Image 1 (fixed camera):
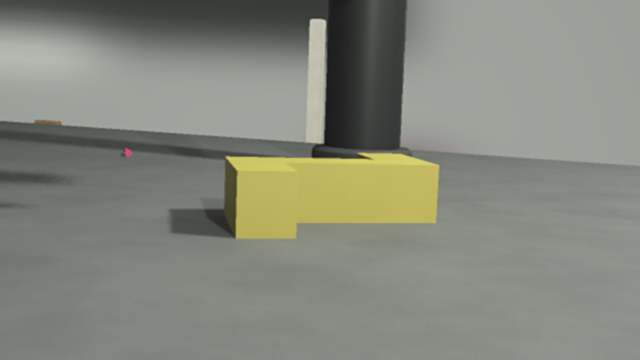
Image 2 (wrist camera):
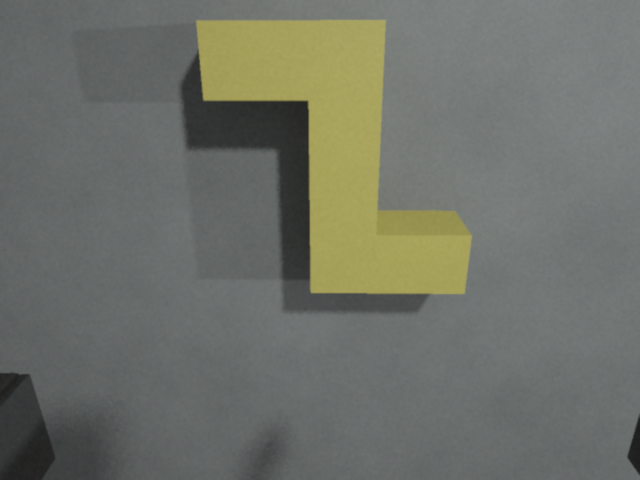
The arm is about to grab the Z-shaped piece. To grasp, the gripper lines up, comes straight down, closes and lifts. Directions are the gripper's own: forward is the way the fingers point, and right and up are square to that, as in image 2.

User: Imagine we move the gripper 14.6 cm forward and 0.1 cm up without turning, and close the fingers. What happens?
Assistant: It's held firmly, and lifts cleanly.
